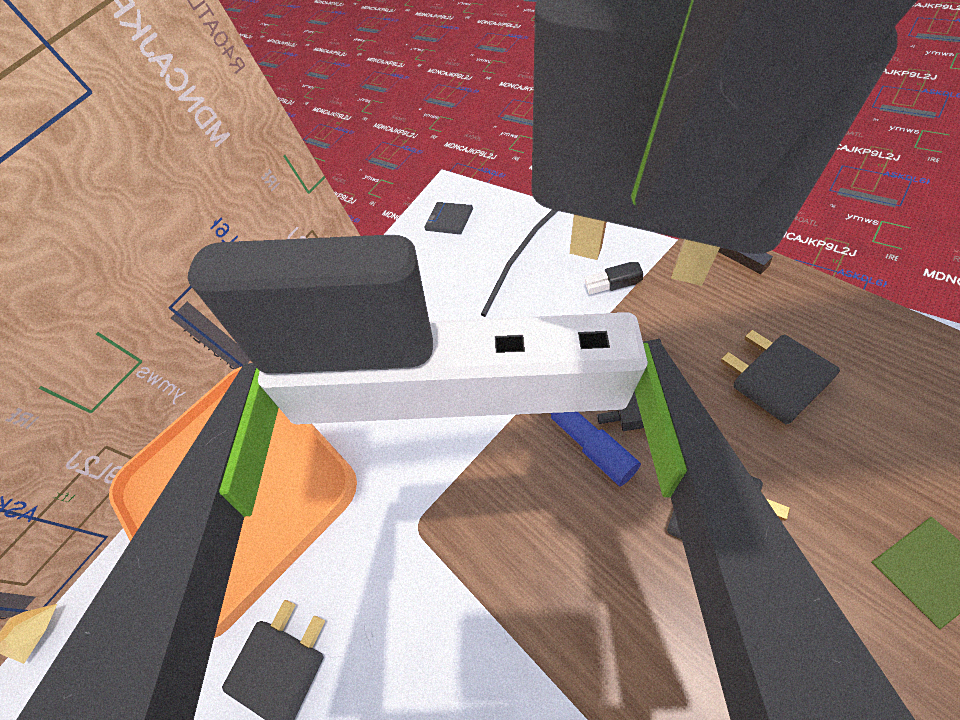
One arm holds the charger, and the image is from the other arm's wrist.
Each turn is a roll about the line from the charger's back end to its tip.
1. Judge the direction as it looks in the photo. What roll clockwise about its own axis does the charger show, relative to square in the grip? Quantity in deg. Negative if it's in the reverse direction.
+24
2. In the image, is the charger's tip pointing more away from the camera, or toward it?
Away
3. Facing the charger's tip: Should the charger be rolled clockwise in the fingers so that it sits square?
Yes
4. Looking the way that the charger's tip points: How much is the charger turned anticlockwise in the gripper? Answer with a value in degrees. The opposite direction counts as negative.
-24
